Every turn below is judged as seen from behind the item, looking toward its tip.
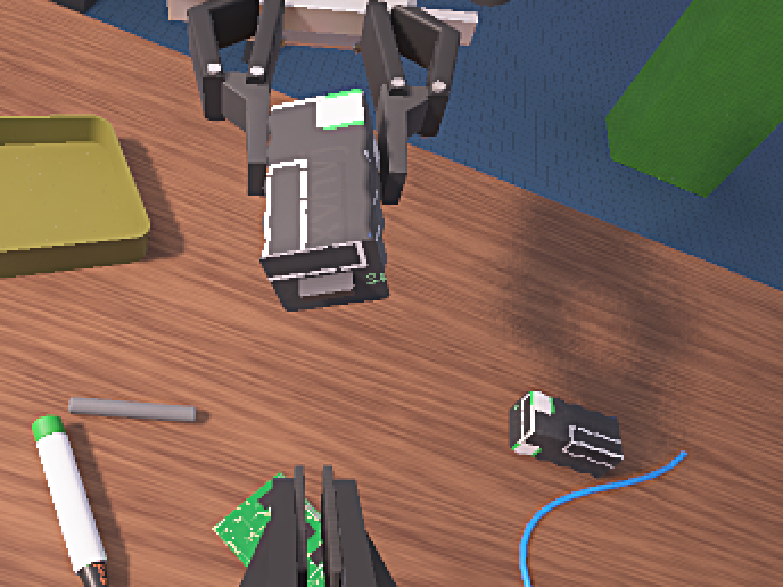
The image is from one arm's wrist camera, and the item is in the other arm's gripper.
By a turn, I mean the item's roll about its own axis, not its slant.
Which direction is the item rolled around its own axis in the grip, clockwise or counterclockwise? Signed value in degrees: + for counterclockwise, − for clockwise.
-19
